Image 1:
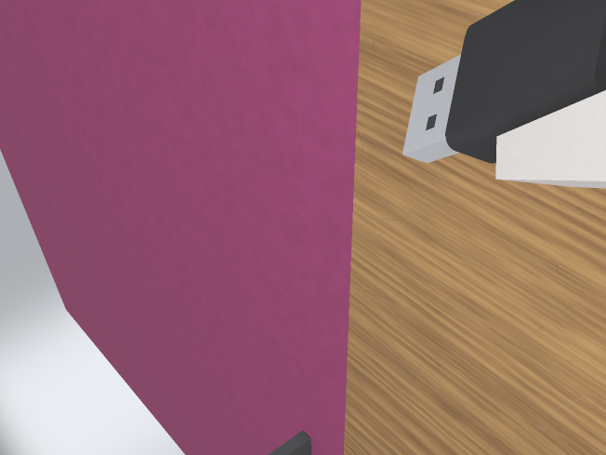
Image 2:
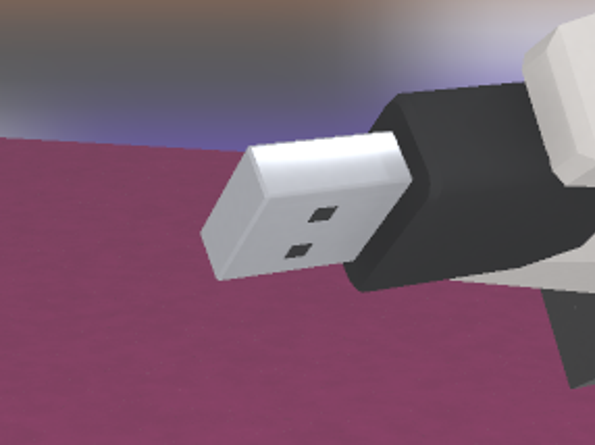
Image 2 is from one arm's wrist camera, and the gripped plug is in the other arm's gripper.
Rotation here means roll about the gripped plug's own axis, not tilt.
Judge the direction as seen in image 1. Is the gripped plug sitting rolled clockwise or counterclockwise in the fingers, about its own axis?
Clockwise
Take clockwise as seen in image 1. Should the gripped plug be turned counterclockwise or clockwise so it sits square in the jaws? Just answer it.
Counterclockwise
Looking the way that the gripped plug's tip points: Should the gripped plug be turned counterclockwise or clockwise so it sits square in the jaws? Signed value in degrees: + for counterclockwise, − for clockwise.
+12
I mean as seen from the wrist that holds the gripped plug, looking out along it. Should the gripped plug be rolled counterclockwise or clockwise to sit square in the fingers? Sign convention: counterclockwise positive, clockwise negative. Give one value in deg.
+12
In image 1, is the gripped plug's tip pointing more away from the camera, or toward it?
Away
